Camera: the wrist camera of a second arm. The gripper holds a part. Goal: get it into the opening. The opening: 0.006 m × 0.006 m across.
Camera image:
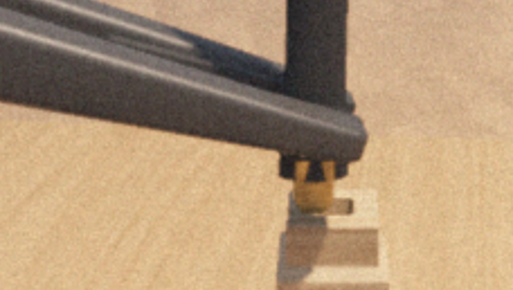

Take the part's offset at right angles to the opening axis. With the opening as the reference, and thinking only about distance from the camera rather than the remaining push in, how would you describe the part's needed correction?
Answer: Further from the camera
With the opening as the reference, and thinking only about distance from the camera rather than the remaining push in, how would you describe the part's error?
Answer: Closer to the camera than the target
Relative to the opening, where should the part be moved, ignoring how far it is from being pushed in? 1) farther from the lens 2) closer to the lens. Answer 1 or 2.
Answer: 1
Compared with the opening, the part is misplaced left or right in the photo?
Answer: Left
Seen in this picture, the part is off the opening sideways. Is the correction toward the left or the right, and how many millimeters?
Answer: Toward the right, 3 mm
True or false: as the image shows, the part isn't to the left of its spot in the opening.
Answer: False
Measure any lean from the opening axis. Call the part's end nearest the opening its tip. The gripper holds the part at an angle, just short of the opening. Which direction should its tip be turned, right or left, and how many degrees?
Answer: Right, 2 degrees
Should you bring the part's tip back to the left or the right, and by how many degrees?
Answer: The right, 2°
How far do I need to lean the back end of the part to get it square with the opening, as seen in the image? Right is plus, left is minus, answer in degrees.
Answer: -2°
